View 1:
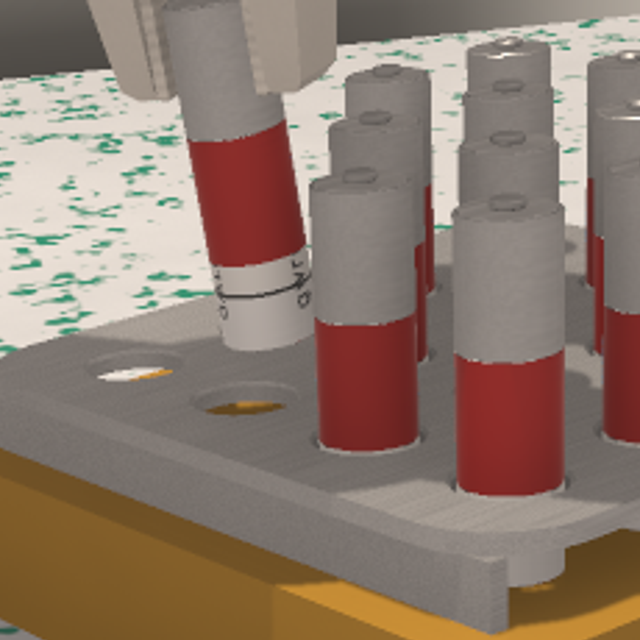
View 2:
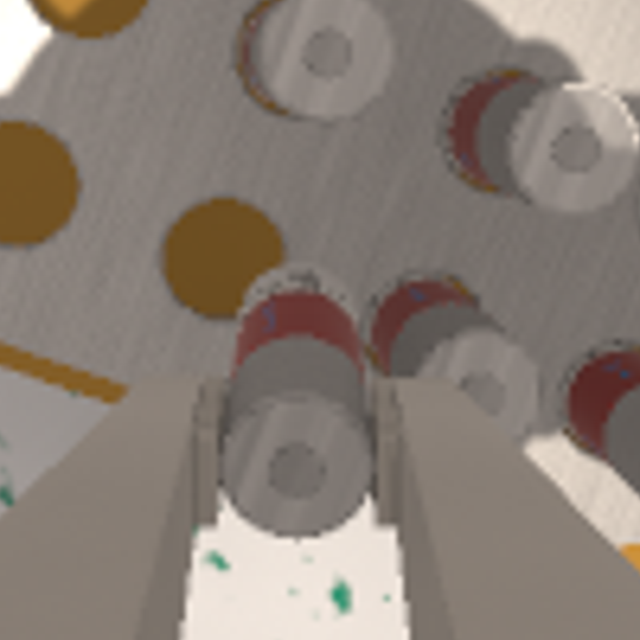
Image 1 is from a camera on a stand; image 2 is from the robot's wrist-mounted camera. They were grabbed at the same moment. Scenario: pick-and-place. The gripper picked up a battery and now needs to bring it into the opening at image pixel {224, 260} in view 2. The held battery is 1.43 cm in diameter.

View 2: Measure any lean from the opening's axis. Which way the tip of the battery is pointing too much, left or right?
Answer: It points too much to the right.
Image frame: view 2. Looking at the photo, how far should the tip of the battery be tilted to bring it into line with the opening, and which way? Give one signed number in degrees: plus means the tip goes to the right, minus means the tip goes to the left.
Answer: -4.4°
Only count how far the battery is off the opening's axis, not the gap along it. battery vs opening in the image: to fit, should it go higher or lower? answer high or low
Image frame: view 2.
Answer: high
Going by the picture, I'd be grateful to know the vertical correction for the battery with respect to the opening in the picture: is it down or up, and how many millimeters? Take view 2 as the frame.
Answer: Up, 6 mm
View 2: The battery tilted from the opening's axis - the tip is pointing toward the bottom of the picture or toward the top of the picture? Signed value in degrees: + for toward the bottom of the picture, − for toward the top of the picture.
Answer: -5.9
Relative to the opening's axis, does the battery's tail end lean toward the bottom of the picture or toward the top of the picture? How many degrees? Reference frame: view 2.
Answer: 5.9° down
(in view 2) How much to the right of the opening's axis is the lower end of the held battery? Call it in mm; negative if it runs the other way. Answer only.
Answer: 9
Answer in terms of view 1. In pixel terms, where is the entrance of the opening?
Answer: (245, 397)
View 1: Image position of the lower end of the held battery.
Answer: (272, 335)
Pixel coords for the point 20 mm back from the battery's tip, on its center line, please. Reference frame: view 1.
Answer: (249, 204)
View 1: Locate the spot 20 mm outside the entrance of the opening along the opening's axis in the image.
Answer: (237, 269)
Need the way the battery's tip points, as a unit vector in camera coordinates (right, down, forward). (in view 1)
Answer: [0.21, 0.88, 0.43]
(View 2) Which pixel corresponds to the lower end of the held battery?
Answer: (298, 319)
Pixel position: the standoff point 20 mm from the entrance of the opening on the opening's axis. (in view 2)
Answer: (228, 284)
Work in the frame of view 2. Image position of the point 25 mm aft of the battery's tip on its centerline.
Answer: (298, 382)
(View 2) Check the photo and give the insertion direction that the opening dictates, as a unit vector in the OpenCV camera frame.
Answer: [-0.09, -0.17, 0.98]
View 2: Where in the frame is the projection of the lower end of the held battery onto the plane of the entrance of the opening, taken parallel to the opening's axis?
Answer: (291, 303)
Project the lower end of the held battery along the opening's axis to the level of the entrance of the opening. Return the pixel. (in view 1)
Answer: (276, 414)
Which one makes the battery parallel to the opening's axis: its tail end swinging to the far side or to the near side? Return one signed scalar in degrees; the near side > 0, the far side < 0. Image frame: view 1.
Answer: -2.8
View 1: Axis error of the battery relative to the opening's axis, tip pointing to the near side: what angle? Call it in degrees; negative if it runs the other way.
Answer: -2.8
